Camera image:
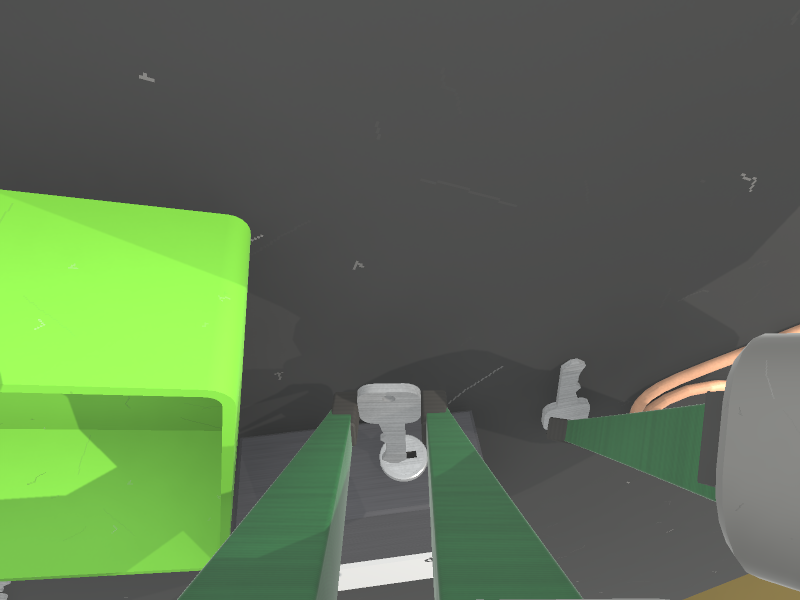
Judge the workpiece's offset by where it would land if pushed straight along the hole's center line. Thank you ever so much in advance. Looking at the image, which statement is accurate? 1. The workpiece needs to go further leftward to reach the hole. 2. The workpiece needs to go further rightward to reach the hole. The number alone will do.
2
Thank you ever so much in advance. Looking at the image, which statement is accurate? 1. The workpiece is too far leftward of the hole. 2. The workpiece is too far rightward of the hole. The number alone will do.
1
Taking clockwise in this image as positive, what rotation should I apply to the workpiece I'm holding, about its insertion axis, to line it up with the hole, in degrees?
-7°
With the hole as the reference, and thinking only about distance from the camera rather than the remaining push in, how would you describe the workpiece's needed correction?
Further from the camera
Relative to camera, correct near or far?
Far
